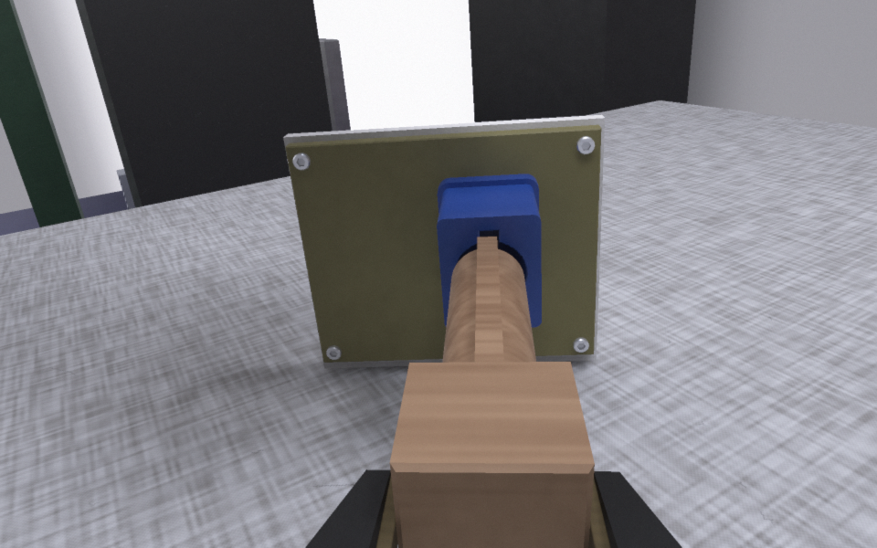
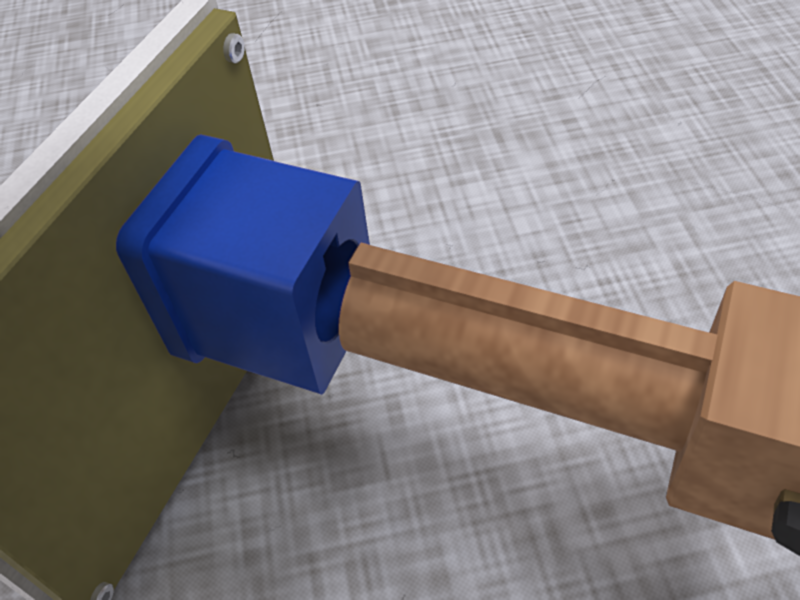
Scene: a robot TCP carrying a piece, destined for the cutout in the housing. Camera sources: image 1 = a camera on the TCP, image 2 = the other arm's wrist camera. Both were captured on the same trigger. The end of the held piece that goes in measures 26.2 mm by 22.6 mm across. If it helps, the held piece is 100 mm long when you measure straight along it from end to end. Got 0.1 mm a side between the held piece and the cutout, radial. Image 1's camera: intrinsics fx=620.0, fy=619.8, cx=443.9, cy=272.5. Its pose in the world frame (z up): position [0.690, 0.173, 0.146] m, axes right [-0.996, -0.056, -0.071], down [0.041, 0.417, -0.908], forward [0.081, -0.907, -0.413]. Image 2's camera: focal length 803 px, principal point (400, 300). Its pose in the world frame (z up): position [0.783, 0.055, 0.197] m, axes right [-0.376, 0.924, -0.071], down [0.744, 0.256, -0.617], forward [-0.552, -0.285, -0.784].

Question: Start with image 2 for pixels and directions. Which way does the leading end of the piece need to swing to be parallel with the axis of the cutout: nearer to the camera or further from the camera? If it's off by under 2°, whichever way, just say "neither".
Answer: neither
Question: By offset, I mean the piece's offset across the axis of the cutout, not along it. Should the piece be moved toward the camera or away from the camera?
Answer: away from the camera
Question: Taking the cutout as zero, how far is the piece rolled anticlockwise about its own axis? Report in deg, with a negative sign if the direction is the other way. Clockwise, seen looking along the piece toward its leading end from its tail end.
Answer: -2
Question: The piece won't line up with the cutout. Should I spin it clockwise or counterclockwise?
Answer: Spin it 2° counterclockwise.
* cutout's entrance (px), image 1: (490, 275)
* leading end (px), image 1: (487, 281)
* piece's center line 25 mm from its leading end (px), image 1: (488, 320)
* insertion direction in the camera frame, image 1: [0.06, -0.42, 0.91]
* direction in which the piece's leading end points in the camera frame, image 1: [0.06, -0.42, 0.91]
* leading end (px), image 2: (362, 300)
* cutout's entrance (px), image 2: (339, 291)
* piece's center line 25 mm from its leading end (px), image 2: (473, 331)
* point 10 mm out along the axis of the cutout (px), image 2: (382, 303)
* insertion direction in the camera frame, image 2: [-0.92, -0.26, 0.29]
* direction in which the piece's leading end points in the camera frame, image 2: [-0.92, -0.26, 0.29]
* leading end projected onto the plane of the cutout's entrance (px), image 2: (337, 293)
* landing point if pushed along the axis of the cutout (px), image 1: (487, 273)
